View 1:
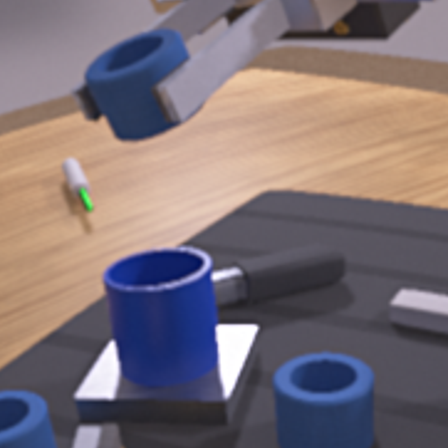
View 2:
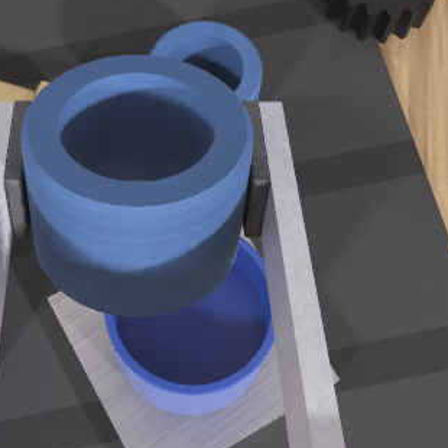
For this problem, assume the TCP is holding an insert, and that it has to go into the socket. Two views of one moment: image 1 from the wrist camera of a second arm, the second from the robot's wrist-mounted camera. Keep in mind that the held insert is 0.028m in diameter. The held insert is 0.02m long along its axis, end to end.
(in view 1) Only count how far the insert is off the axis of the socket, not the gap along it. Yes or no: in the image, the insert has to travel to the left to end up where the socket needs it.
Yes
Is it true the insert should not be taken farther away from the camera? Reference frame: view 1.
No
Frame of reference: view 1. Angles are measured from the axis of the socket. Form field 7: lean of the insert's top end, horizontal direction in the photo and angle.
Left, 17°
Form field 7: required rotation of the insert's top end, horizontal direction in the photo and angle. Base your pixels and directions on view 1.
Right, 17°
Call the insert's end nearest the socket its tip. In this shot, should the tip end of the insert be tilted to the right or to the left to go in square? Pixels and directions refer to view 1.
It should be tilted to the left.
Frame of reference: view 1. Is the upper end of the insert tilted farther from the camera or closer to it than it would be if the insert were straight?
closer
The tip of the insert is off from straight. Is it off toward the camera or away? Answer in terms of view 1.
away
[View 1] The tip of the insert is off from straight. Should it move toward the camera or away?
toward
